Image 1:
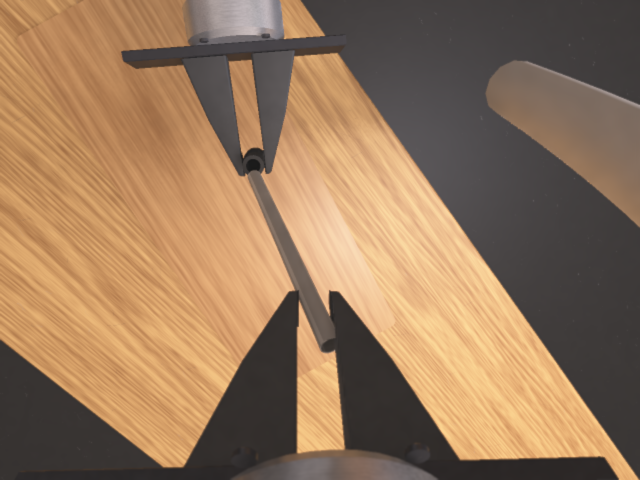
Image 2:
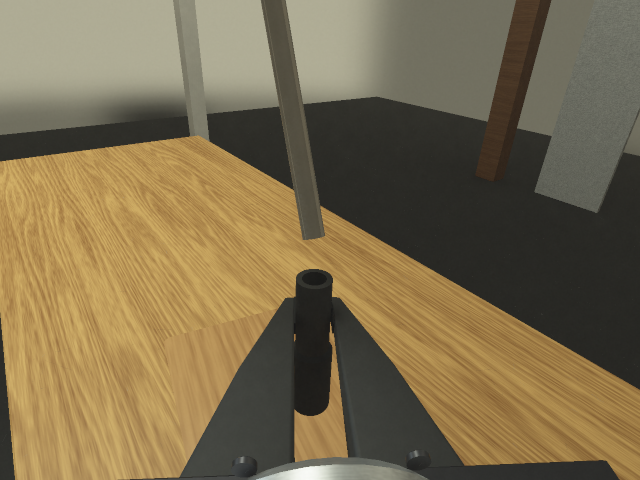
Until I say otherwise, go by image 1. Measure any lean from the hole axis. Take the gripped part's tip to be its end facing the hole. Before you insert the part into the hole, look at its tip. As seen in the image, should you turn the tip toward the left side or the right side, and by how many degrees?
The right side, 12 degrees
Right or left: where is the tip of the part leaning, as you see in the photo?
left
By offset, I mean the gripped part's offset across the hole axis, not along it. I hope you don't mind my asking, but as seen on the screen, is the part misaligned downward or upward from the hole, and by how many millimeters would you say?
Downward, 4.7 mm
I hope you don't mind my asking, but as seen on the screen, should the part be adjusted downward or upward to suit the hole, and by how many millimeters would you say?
Upward, 4.7 mm
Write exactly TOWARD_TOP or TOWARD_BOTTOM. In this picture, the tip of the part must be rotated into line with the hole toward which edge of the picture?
TOWARD_BOTTOM
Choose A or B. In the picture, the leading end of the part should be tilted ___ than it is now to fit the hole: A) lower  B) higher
A
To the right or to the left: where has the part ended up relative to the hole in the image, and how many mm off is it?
To the right, 0.8 mm
